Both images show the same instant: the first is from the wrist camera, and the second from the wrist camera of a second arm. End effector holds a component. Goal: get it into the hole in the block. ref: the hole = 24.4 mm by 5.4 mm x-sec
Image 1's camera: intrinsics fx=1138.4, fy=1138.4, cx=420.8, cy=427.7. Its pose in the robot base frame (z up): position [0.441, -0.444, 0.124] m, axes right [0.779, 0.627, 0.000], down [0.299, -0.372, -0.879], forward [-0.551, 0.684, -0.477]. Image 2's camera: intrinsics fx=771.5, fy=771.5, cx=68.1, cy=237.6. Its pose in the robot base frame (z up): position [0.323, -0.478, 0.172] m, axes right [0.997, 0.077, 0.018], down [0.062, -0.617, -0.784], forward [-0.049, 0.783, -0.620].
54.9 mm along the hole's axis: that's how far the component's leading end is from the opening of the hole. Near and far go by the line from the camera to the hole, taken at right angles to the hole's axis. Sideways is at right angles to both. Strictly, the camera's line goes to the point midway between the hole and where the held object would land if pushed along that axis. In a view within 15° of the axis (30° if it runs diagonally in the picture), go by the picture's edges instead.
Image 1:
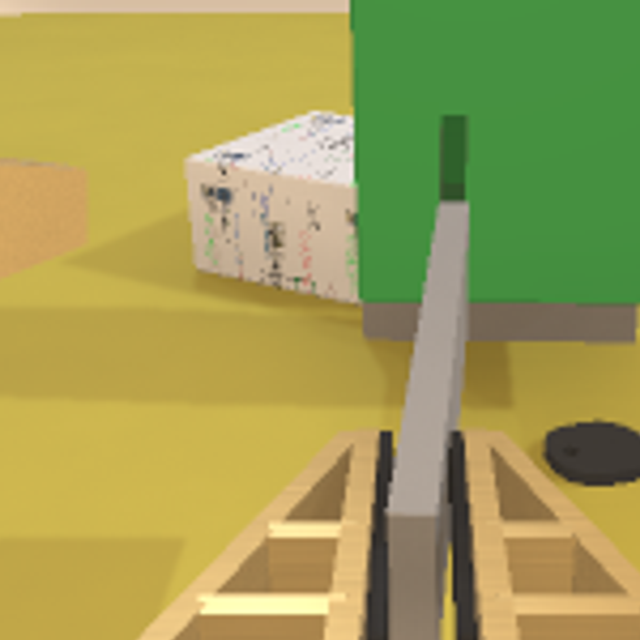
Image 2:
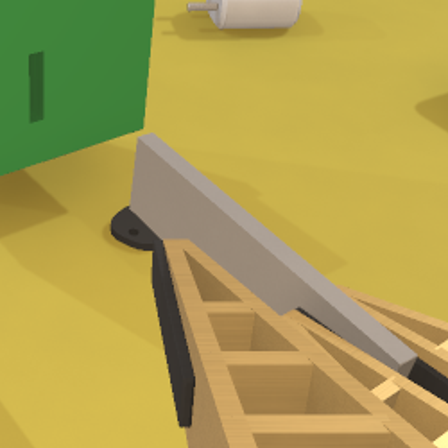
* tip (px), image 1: [453, 270]
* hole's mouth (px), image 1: [453, 174]
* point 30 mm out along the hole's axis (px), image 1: [452, 218]
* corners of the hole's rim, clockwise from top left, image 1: [440, 115], [467, 115], [464, 229], [439, 229]
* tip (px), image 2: [140, 171]
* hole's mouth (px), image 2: [36, 88]
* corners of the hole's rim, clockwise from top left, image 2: [28, 54], [43, 50], [43, 119], [29, 123]
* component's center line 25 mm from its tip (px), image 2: [195, 221]
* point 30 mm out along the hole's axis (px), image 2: [89, 129]
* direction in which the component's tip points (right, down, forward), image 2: [-0.50, -0.57, 0.65]
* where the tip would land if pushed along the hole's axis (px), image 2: [37, 90]
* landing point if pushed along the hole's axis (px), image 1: [454, 178]
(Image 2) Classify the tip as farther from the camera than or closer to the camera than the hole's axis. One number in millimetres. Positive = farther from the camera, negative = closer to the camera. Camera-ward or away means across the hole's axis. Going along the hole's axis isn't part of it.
0.8
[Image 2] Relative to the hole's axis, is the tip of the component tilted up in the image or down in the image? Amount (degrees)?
3.3° up
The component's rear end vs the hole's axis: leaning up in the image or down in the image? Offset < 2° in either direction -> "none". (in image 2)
down
